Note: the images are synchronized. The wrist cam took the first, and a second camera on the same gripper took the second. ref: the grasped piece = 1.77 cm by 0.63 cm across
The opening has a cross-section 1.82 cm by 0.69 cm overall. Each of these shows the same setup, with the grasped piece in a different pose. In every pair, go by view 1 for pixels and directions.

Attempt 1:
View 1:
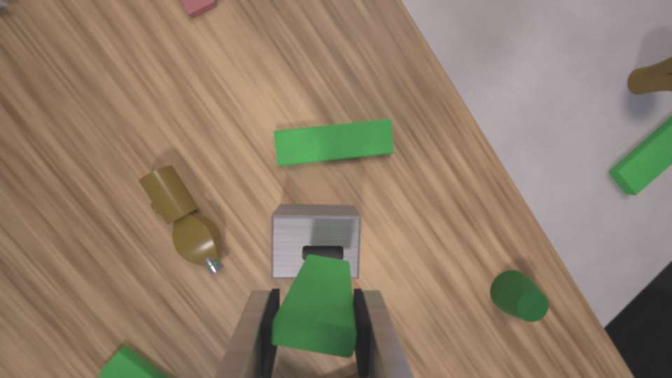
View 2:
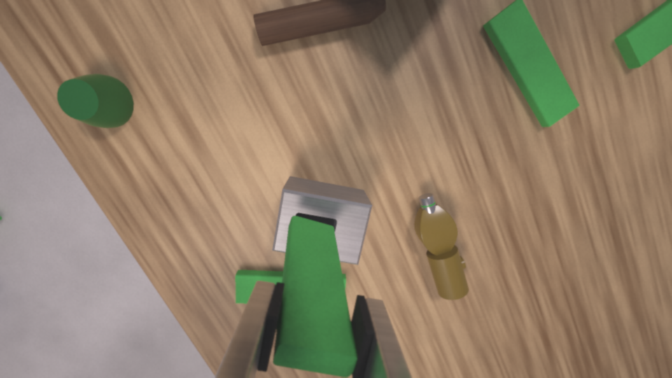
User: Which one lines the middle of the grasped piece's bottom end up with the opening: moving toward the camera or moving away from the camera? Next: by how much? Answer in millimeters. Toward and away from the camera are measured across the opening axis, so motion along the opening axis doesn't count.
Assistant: Toward, 1.6 mm
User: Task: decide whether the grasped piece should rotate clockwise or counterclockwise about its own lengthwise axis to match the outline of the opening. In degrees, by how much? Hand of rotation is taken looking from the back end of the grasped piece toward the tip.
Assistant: Counterclockwise, 8°

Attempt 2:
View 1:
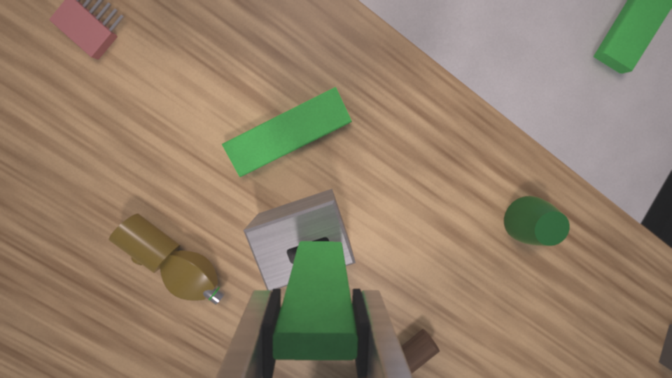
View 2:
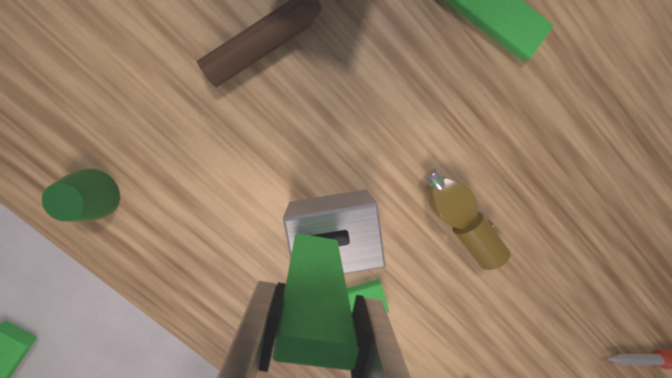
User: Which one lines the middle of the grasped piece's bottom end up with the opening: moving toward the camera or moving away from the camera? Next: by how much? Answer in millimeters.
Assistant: Away, 1.7 mm
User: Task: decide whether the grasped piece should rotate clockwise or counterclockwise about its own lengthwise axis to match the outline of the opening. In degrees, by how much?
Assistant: Counterclockwise, 20°
